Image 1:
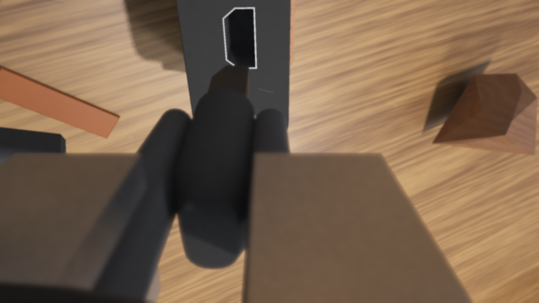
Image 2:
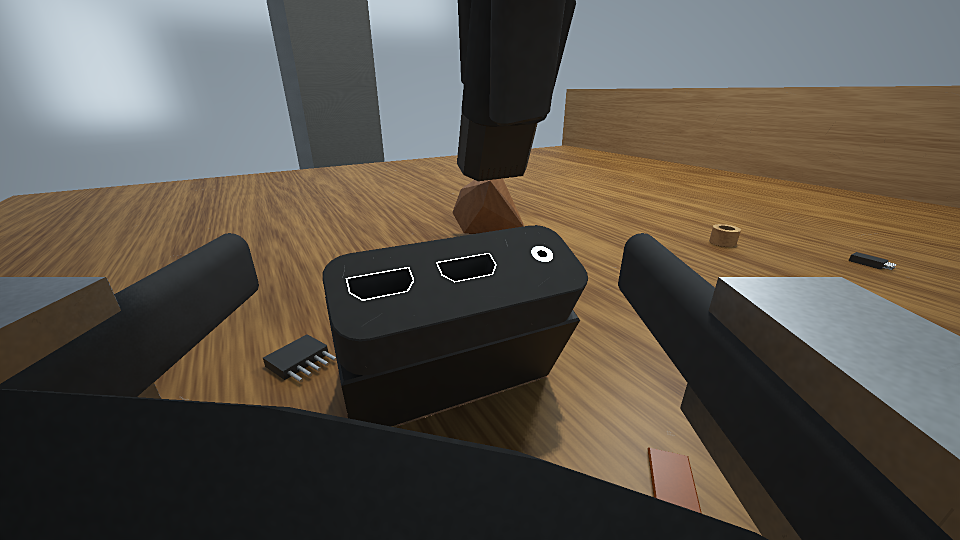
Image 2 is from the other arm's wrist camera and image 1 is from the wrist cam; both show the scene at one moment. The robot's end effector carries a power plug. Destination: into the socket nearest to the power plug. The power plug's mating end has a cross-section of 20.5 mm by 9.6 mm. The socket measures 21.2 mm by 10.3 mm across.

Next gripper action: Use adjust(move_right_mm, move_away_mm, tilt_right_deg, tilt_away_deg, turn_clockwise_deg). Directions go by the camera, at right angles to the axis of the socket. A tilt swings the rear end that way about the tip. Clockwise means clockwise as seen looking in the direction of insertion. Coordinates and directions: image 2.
adjust(-1.8, -1.0, 2, 1, -1)
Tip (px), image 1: [232, 101]
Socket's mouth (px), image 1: [240, 39]
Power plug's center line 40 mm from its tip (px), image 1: [216, 198]
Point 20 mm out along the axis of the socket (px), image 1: [236, 62]
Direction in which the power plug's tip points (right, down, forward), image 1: [0.00, -0.54, 0.84]
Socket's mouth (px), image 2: [468, 267]
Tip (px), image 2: [494, 170]
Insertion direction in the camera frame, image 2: [-0.15, 0.68, 0.72]
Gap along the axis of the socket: 42 mm
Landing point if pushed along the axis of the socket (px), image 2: [473, 266]
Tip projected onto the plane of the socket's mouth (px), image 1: [240, 45]
